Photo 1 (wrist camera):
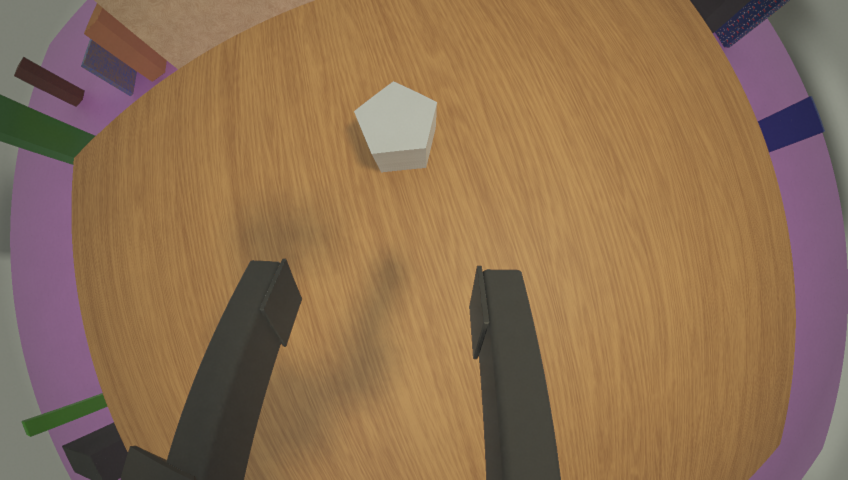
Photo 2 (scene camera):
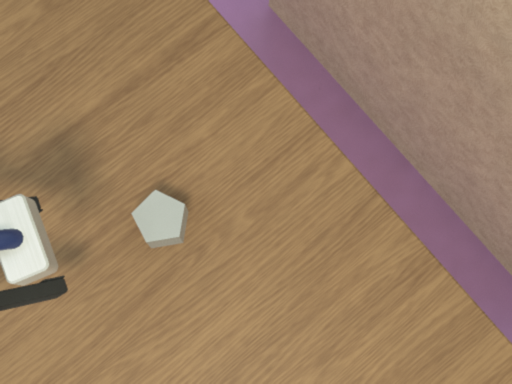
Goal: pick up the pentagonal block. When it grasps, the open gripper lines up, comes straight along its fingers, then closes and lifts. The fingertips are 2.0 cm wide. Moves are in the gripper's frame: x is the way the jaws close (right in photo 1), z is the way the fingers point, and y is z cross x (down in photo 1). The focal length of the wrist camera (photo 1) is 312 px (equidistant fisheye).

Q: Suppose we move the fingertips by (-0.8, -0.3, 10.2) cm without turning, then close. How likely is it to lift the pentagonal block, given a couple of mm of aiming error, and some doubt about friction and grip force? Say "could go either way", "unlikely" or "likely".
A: could go either way

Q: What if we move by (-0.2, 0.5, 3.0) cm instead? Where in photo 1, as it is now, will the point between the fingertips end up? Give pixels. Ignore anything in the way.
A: (385, 234)

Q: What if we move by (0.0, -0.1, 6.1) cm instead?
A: (398, 180)

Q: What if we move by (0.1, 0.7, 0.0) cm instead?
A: (386, 299)

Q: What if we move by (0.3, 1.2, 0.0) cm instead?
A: (390, 308)
